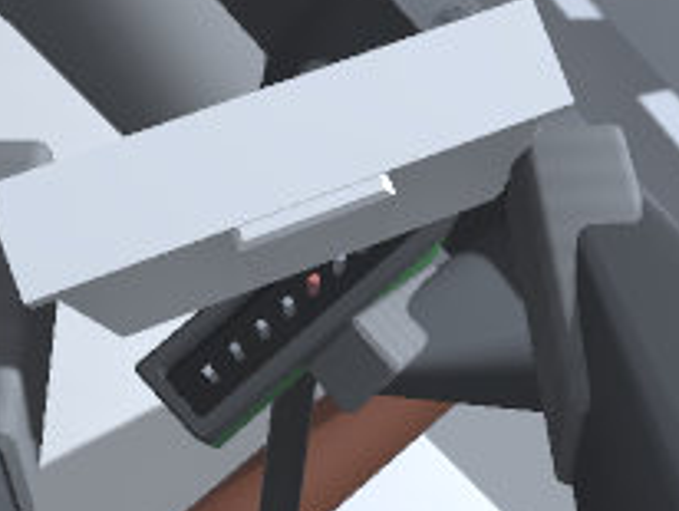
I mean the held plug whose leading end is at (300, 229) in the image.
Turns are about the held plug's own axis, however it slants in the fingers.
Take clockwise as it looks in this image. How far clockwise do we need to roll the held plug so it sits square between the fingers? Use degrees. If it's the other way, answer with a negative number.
18
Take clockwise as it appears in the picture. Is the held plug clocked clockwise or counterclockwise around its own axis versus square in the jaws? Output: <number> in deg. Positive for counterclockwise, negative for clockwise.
18
